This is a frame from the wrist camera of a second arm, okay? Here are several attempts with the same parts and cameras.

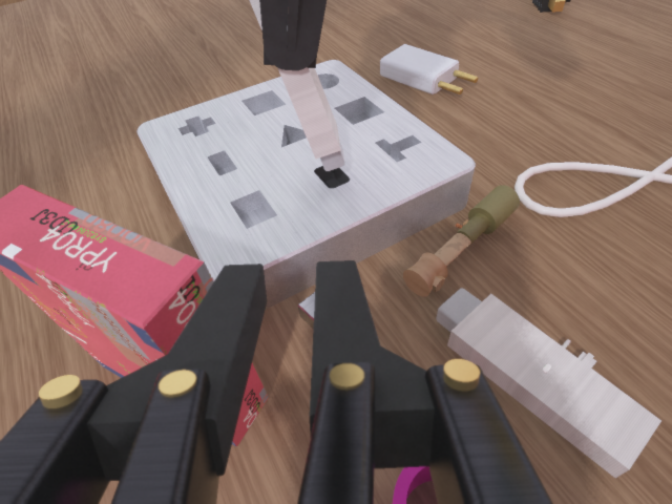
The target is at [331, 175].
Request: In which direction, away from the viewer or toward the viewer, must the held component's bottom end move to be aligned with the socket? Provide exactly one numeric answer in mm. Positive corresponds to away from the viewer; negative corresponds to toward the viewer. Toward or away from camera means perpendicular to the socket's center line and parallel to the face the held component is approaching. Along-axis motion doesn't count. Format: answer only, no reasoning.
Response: -1.1
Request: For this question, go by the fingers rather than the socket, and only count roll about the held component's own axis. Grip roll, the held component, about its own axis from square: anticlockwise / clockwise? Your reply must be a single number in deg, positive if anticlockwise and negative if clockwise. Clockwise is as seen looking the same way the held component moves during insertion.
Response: 3.1
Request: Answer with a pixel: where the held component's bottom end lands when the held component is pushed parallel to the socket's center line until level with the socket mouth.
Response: [335, 173]
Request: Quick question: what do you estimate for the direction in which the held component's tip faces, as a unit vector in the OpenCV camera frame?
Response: [0.33, 0.70, 0.64]

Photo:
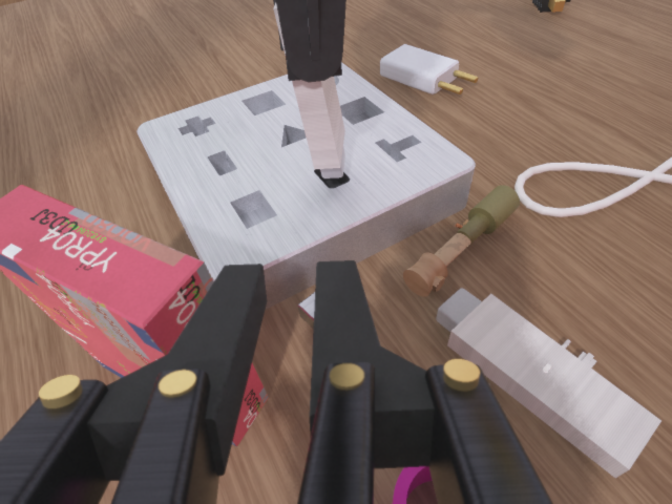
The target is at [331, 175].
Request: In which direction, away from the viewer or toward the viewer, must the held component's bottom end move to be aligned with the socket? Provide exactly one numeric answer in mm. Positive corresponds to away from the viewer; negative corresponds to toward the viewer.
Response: -0.6
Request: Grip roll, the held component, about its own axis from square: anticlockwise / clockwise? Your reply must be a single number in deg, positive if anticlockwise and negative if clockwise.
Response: -17.2
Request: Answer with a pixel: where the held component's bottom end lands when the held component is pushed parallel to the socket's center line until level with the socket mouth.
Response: [334, 174]
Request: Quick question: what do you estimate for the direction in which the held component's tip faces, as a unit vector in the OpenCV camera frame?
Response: [0.16, 0.60, 0.78]

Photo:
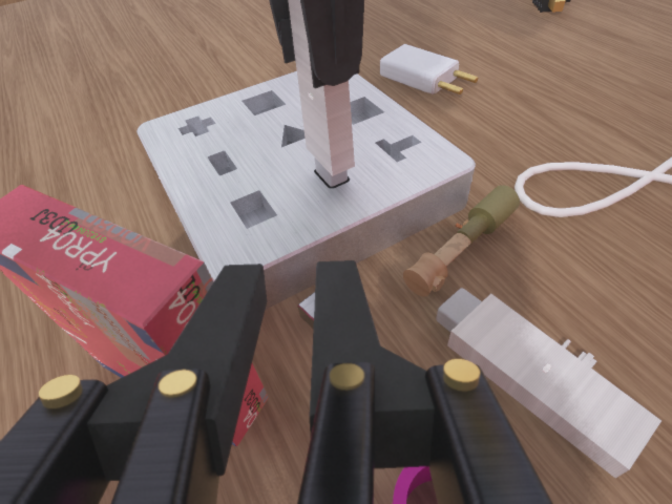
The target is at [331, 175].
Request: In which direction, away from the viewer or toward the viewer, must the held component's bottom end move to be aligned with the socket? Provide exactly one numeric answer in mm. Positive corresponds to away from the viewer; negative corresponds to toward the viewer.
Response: 0.0
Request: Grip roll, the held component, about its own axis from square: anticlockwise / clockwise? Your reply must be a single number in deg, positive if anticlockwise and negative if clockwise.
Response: 0.0
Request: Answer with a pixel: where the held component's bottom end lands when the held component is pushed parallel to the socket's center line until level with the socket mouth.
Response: [331, 175]
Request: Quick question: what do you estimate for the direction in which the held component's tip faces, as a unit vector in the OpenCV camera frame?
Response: [0.06, 0.65, 0.76]

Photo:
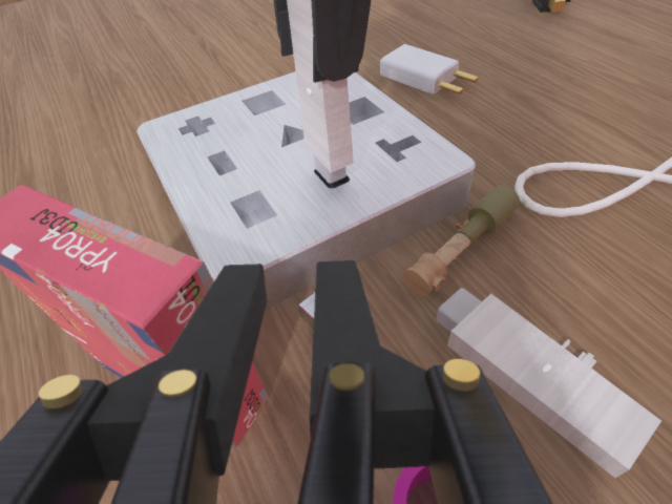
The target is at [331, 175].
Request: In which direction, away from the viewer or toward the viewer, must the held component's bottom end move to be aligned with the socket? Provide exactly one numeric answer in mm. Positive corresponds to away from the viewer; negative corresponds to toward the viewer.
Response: -0.9
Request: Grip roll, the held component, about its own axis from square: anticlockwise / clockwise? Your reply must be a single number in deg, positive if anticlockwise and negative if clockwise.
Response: -2.2
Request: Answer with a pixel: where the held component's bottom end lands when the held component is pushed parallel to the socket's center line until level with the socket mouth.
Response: [330, 174]
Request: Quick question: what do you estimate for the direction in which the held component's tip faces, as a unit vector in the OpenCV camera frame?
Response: [0.06, 0.65, 0.75]

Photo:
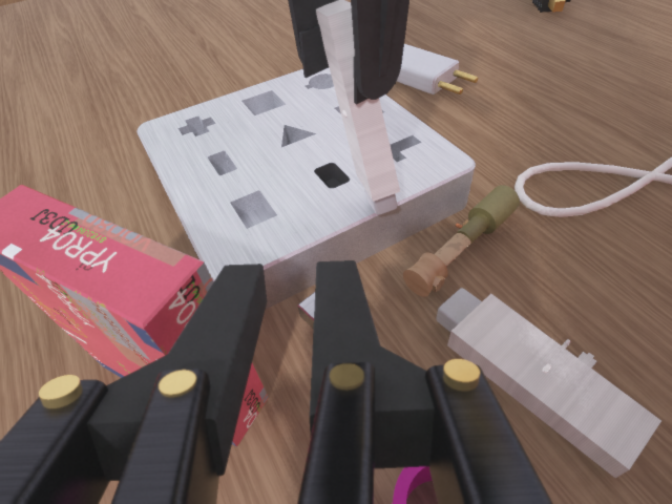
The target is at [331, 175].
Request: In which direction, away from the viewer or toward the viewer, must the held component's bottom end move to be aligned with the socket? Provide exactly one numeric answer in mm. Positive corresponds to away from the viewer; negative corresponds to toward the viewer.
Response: 25.5
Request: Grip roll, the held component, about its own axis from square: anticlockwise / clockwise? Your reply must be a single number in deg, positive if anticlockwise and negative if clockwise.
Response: -26.7
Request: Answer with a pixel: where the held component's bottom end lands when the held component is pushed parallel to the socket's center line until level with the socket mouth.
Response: [382, 209]
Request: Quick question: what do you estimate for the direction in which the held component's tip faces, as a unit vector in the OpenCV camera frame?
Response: [0.25, 0.76, 0.60]

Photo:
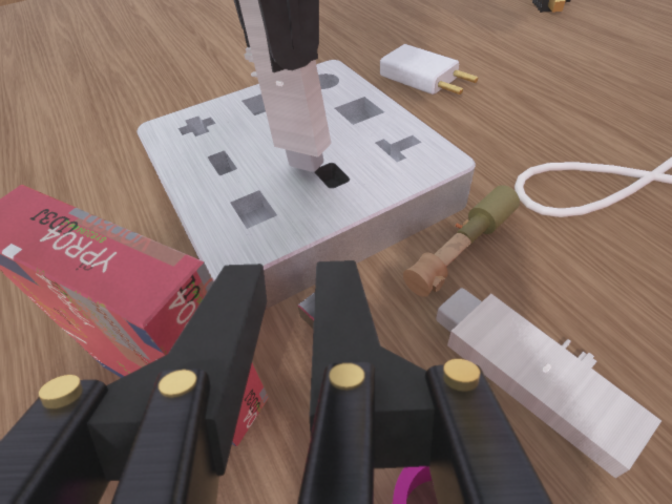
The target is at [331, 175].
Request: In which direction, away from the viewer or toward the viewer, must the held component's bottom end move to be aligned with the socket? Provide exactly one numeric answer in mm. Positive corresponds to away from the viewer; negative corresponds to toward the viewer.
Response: -8.1
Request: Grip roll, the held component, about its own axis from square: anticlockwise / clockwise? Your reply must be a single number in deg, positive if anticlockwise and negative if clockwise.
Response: 29.5
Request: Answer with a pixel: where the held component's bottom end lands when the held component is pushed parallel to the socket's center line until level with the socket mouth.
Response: [307, 167]
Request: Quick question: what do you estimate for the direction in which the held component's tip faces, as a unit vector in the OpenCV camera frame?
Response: [0.12, 0.69, 0.71]

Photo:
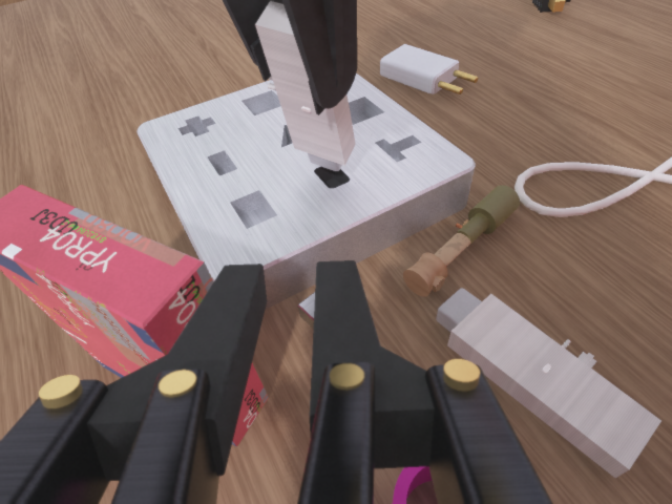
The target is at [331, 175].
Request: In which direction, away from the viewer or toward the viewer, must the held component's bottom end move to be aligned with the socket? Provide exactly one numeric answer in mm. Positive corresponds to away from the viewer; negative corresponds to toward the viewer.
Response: -2.3
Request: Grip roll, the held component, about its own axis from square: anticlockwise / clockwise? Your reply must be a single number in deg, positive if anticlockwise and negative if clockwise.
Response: 15.3
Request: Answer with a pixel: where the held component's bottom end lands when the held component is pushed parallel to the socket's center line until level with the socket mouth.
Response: [329, 172]
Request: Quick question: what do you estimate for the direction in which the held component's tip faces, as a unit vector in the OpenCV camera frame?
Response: [0.10, 0.34, 0.94]
